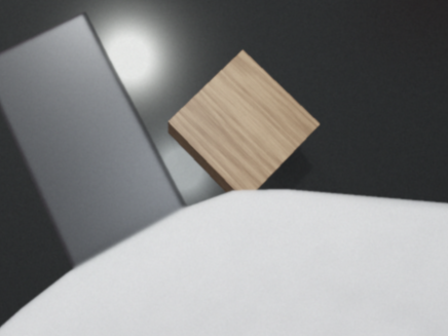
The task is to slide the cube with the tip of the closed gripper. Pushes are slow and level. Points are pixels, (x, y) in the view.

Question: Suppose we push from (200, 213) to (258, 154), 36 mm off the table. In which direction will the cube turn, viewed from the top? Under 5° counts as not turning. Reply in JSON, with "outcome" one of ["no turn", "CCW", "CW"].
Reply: {"outcome": "CCW"}
